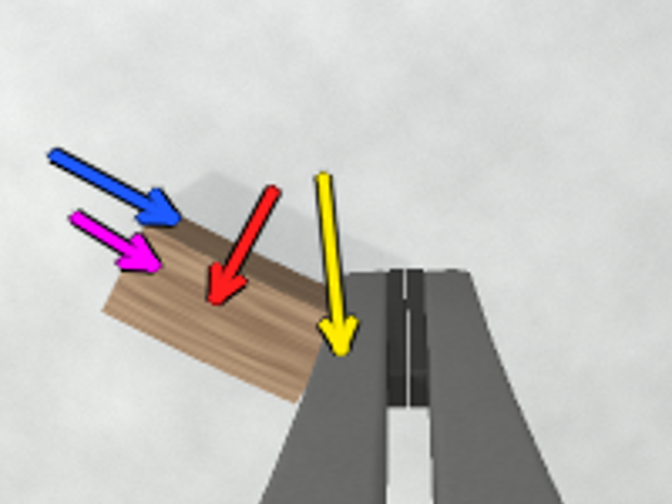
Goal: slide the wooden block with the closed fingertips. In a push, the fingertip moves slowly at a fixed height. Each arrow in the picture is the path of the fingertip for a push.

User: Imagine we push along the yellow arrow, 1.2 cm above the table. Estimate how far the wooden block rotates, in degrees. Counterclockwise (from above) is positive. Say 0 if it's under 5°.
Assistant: -27
